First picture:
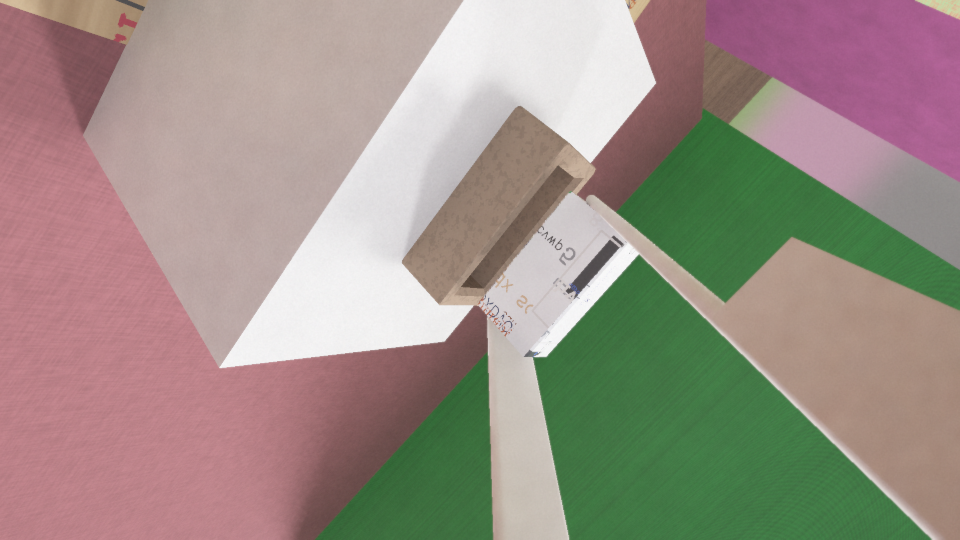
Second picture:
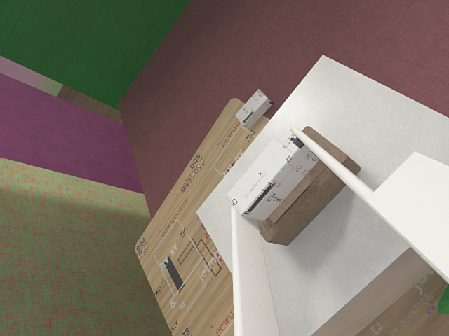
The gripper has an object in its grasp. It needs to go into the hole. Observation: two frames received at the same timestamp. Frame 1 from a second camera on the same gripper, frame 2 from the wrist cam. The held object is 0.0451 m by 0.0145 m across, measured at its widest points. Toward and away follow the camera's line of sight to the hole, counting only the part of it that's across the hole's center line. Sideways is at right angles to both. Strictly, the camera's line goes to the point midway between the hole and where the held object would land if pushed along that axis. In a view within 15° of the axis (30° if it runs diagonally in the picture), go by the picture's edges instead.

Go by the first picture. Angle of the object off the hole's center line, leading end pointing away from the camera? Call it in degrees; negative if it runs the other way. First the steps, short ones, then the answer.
If it were straight, the object would be seen about 70° from end-on
It's seen about 64° from end-on
Its tail end leans 70 - 64 = 6° towards the camera, so its leading end points away from the camera
Answer: 6
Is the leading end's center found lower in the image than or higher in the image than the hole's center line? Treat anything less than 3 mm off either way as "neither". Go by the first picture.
neither
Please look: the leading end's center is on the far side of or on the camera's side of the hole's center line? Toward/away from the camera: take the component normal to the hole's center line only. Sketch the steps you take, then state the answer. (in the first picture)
The first picture: leading end at [531, 252], hole at [520, 235]
The second picture: leading end at [284, 180], hole at [287, 183]
Let g be the gap along the axis, d the offset away from the first picture's camera, and s the offset downward in the first picture
s ≈ 1.6 mm
In the first picture it looks 6.3 mm out along the axis: 0.92 g + 0.38 d = 6.3
In the second picture it looks 2.1 mm out along the axis: 0.54 g + 0.74 d - 0.39 s = 2.1
Solving: g = 7.6 mm, d = -1.9 mm
Answer: Camera's side
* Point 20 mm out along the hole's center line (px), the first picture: [564, 276]
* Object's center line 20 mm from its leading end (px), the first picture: [575, 294]
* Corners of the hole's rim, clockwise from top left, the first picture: [560, 166], [578, 181], [487, 292], [460, 290]
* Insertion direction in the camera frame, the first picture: [-0.64, -0.65, 0.40]
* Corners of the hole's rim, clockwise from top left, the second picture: [306, 139], [330, 159], [268, 226], [251, 203]
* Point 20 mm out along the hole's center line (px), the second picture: [268, 173]
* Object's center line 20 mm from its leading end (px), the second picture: [266, 173]
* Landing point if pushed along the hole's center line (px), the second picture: [291, 184]
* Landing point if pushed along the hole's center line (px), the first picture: [515, 237]
